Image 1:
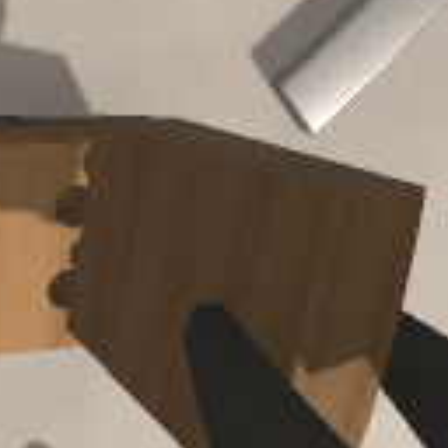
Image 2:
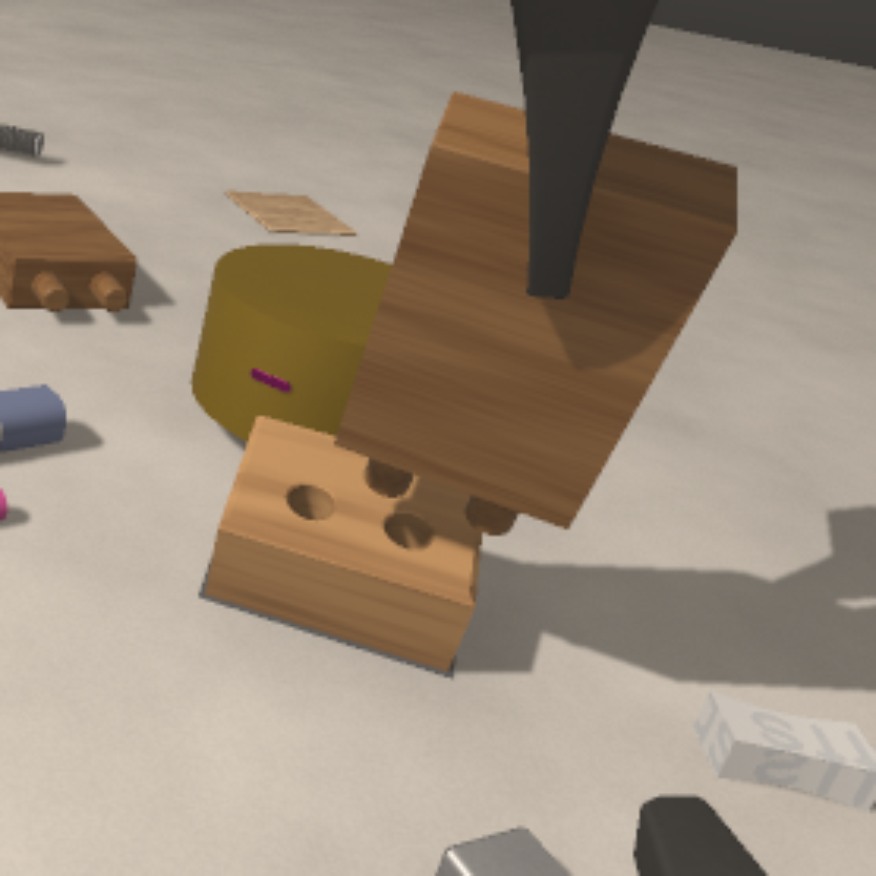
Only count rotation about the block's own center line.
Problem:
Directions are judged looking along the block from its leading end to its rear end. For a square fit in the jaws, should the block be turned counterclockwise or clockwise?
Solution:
clockwise
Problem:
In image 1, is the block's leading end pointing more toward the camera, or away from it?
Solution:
away
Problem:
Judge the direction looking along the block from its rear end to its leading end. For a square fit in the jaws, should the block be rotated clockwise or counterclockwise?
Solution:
counterclockwise
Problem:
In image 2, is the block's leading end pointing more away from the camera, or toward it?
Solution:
away
